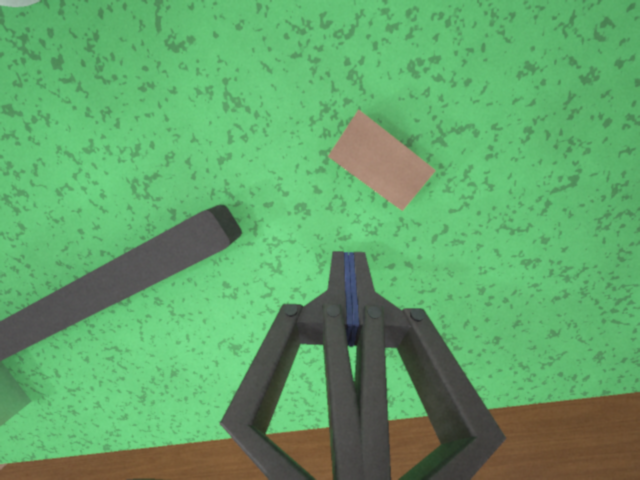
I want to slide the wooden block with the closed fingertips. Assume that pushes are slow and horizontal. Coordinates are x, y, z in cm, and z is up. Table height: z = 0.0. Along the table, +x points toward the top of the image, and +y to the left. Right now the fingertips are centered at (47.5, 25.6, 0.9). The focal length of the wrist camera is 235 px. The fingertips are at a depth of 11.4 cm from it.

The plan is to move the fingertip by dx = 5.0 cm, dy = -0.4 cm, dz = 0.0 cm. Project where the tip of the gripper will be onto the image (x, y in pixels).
(360, 155)

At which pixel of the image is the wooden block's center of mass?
(378, 163)

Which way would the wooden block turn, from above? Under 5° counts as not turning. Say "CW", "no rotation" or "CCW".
CW
